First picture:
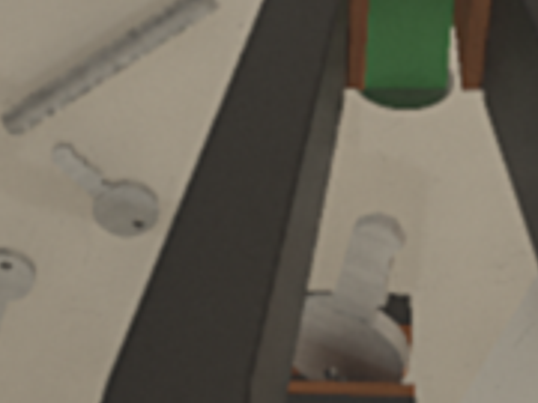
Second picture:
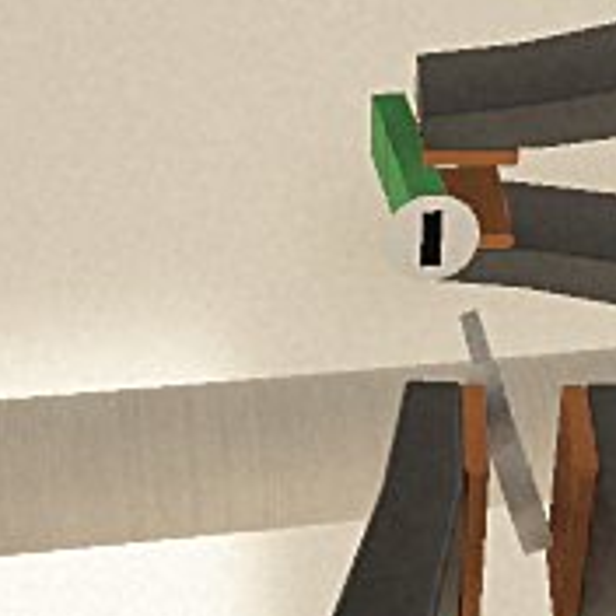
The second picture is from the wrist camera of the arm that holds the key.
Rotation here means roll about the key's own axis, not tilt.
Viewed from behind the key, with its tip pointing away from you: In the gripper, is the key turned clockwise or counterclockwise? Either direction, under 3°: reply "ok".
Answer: counterclockwise
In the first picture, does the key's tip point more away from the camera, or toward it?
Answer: toward
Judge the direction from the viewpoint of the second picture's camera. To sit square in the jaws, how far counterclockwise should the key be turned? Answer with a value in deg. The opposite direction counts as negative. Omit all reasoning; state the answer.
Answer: -18.9
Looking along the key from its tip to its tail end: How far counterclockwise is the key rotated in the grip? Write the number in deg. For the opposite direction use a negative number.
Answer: -18.9
